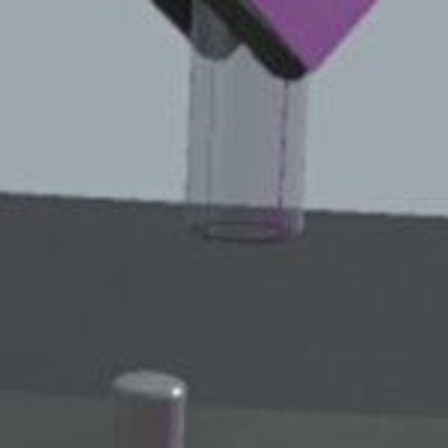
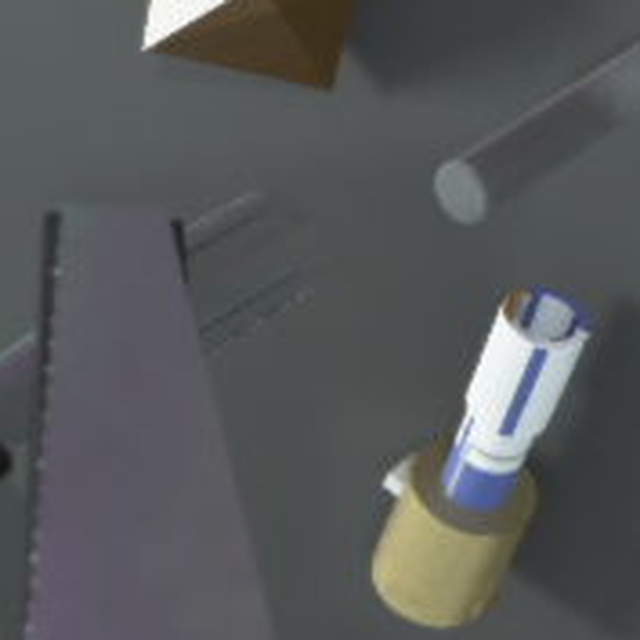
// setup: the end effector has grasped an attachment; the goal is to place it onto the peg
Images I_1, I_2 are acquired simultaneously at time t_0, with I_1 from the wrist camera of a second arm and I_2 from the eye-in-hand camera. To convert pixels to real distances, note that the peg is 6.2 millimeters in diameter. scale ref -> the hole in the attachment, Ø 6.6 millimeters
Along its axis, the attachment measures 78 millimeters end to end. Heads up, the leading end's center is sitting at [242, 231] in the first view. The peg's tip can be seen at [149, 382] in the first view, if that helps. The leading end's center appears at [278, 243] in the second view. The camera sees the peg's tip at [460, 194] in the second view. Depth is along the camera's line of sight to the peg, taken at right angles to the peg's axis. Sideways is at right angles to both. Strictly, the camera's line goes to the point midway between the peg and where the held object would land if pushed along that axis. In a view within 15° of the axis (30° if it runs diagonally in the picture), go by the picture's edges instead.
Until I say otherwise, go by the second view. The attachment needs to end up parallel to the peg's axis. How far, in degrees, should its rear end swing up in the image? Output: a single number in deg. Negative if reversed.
0
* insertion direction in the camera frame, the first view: [-0.04, 0.99, 0.16]
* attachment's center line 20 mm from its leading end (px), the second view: [120, 336]
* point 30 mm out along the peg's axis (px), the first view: [164, 23]
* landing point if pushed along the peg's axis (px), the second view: [353, 199]
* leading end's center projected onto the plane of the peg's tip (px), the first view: [236, 349]
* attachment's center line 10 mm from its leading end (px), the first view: [248, 120]
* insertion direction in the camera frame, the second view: [0.74, -0.34, 0.57]
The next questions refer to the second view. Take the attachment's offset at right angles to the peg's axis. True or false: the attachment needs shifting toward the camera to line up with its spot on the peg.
True
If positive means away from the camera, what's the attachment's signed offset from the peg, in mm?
+12.3 mm
